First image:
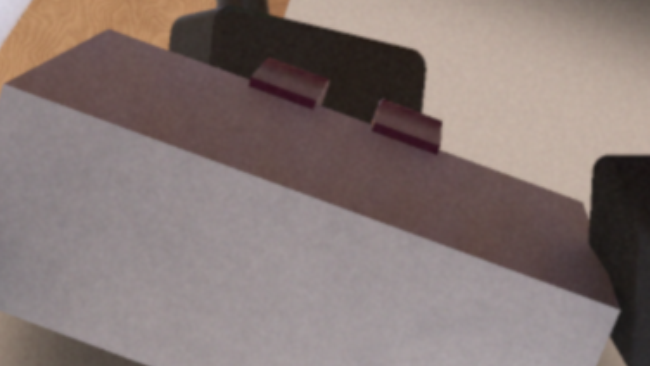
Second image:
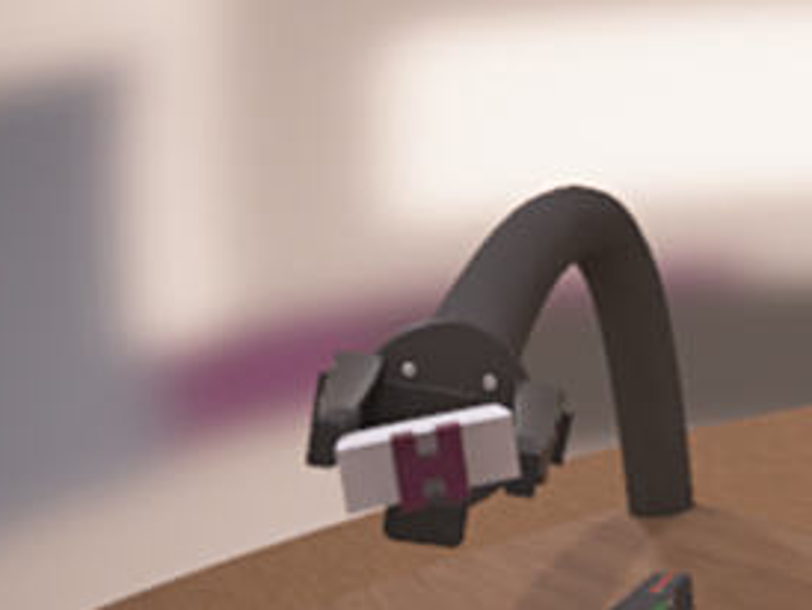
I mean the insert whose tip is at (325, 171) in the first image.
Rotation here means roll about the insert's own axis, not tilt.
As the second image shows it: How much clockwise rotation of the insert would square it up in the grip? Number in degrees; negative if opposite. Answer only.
19

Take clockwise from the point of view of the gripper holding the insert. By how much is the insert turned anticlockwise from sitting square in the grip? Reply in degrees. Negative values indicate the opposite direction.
-19

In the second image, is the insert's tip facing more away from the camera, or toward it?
toward
